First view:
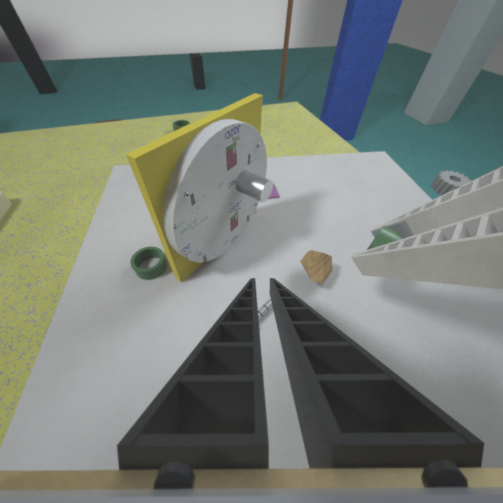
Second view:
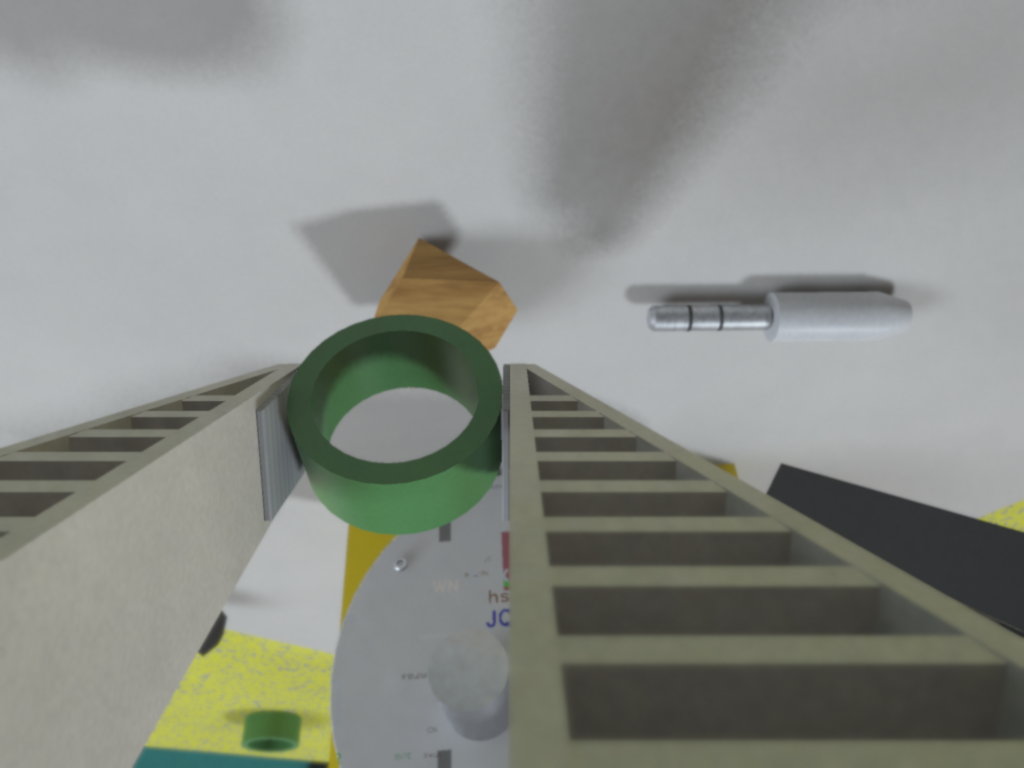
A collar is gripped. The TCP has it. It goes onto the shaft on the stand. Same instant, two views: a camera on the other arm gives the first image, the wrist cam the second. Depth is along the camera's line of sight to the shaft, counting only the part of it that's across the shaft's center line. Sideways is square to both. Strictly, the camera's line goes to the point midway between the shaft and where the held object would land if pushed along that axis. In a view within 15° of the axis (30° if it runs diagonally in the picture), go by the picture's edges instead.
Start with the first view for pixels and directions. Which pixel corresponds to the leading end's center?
(371,244)

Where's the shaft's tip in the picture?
(266,191)

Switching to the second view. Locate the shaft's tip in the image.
(468,669)

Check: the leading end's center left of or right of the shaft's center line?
Right

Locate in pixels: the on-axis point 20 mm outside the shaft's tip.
(456,638)

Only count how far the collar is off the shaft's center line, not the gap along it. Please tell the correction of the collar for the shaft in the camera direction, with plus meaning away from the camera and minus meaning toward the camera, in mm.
-2.8 mm

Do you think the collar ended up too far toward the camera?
No

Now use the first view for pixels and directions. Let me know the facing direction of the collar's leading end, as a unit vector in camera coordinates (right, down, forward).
[-0.76, -0.52, 0.39]

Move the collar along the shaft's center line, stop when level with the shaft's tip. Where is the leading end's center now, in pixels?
(265,196)

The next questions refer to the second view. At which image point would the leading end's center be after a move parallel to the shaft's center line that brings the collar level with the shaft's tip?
(477,652)

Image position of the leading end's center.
(405,447)
